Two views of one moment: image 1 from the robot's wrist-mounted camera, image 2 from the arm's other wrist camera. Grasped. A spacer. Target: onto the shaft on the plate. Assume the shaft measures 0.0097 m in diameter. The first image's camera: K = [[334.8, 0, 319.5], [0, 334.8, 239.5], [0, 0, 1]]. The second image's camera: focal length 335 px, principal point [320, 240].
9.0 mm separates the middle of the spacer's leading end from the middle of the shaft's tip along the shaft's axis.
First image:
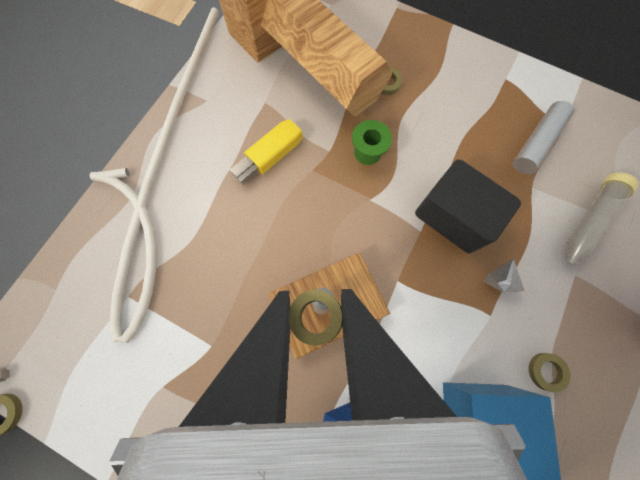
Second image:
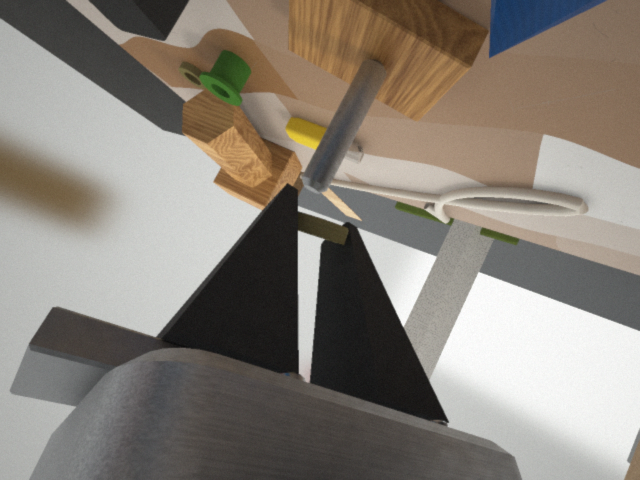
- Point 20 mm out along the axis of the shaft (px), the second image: [283, 242]
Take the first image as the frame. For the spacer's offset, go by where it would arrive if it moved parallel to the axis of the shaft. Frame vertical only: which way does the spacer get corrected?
Toward the top
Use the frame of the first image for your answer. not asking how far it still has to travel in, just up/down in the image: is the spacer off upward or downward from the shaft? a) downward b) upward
a
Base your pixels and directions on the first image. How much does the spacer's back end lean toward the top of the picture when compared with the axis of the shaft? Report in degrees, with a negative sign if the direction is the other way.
0
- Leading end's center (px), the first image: [317, 317]
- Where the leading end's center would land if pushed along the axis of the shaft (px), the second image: [329, 193]
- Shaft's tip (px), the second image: [311, 189]
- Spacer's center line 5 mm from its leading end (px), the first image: [314, 317]
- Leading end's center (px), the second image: [316, 219]
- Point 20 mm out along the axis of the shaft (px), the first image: [324, 293]
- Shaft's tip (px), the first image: [323, 298]
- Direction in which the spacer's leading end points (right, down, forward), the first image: [0.17, 0.25, 0.95]
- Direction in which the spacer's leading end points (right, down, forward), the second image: [0.30, -0.95, 0.01]
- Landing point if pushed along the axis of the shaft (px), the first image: [317, 318]
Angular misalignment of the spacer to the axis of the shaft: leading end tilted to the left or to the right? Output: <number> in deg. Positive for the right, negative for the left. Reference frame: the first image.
+11
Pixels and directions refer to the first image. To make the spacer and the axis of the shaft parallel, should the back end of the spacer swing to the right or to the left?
Right
